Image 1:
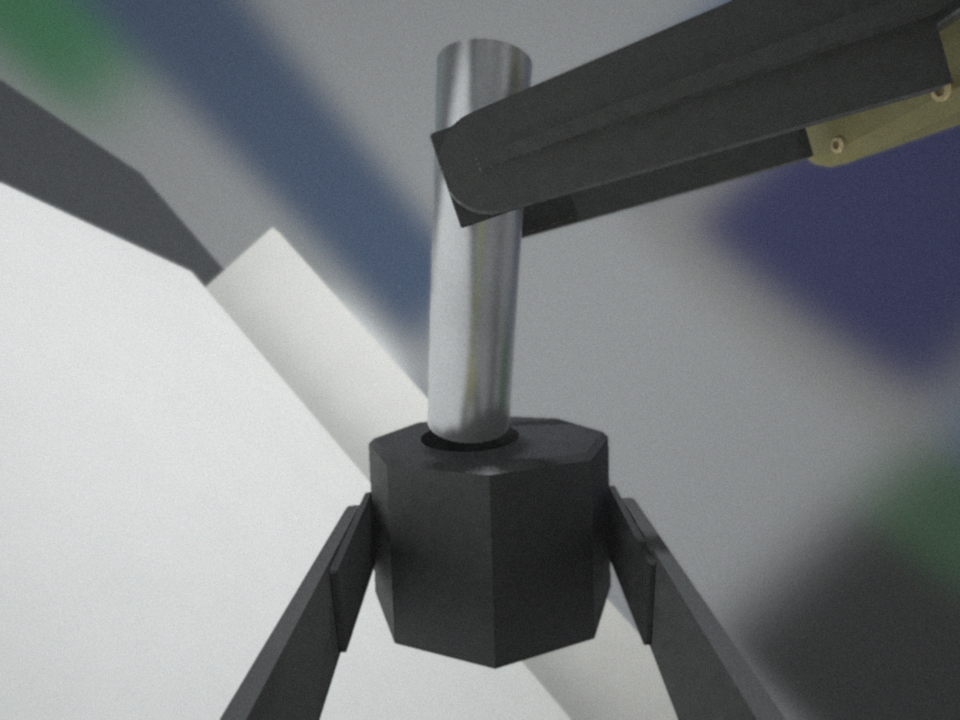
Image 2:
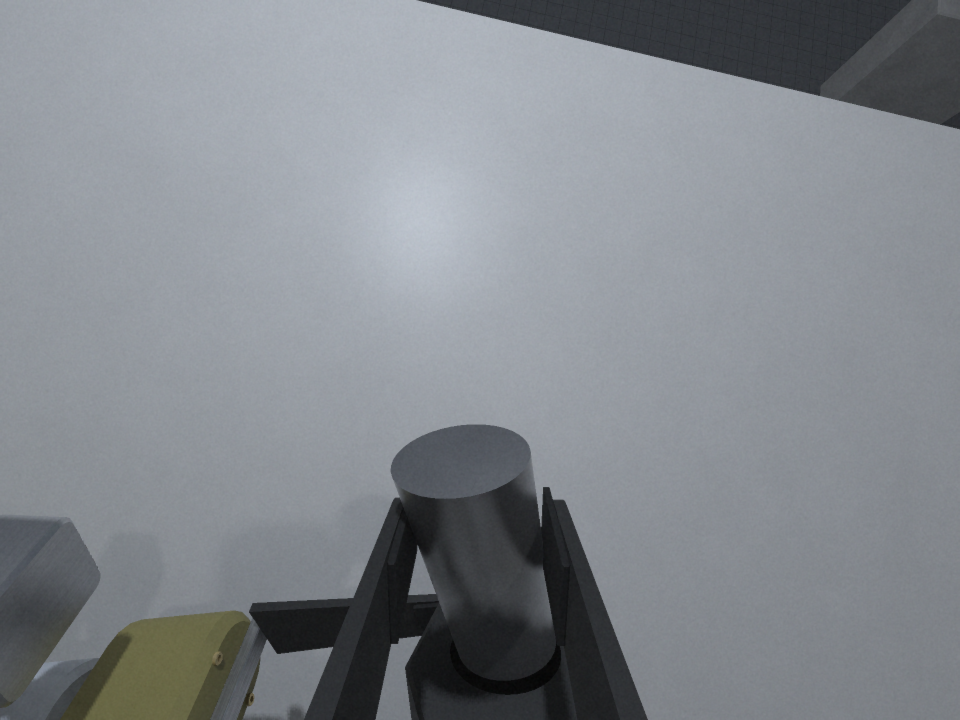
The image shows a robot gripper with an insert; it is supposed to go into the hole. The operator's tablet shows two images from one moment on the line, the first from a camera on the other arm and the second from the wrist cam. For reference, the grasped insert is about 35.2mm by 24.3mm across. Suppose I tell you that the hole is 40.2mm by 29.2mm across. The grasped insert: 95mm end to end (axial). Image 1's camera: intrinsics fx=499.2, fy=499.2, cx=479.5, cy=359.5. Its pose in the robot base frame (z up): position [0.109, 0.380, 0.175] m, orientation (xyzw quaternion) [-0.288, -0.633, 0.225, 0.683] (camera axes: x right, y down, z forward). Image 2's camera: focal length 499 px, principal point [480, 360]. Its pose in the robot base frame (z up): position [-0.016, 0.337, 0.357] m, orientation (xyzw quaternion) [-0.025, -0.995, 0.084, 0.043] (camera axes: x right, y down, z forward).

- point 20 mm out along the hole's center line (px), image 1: [468, 368]
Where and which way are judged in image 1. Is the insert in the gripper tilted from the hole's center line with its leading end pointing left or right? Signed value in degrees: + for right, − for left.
-4
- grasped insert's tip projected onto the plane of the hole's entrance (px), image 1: [469, 435]
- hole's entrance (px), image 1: [470, 435]
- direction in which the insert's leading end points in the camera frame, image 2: [0.15, 0.81, 0.57]
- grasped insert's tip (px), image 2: [506, 643]
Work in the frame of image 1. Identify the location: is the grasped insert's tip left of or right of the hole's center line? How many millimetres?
0.3 mm left
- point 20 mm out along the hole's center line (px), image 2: [507, 618]
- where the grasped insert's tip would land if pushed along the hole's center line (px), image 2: [505, 650]
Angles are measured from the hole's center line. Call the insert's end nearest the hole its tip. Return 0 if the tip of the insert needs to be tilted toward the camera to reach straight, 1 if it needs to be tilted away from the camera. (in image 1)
0
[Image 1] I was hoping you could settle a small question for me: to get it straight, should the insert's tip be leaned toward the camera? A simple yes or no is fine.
Yes
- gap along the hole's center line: 4.5 mm
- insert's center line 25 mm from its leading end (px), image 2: [497, 606]
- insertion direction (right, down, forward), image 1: [0.03, 1.00, 0.06]
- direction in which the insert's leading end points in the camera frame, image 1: [-0.05, 0.97, 0.22]
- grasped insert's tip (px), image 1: [468, 420]
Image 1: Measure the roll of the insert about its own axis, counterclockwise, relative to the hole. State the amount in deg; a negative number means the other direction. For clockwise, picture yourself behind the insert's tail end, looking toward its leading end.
0
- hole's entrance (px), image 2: [505, 650]
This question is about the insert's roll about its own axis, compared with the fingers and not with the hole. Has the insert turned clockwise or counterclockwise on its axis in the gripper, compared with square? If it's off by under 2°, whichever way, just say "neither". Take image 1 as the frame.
neither
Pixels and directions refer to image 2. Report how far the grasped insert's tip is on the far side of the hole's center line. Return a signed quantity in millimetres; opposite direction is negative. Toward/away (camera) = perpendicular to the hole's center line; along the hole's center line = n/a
0.3
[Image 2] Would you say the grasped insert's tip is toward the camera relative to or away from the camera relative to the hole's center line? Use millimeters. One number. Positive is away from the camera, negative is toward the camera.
0.3
